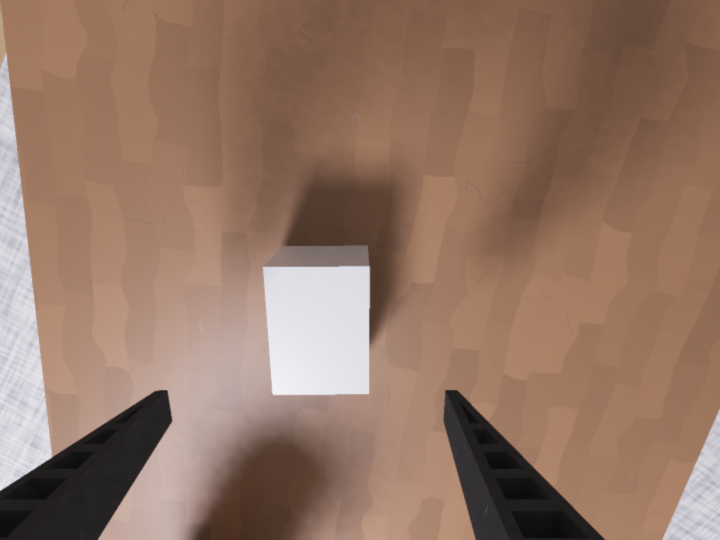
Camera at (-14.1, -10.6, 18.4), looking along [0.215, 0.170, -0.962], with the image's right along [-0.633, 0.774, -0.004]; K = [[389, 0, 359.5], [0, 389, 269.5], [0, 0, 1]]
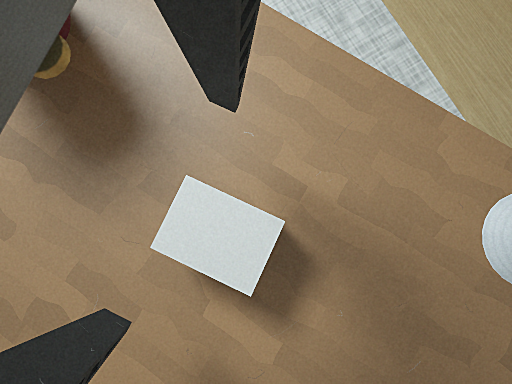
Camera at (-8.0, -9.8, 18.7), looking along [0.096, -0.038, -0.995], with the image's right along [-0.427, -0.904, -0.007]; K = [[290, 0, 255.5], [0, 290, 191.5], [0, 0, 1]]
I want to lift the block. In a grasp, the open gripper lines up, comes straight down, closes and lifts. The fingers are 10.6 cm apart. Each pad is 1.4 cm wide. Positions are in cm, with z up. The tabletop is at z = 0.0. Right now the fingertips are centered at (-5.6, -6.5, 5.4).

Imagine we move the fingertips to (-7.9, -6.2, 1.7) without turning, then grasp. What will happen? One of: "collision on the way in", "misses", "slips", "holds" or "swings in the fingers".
holds

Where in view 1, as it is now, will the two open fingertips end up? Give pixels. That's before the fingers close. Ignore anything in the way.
(236, 329) and (464, 328)
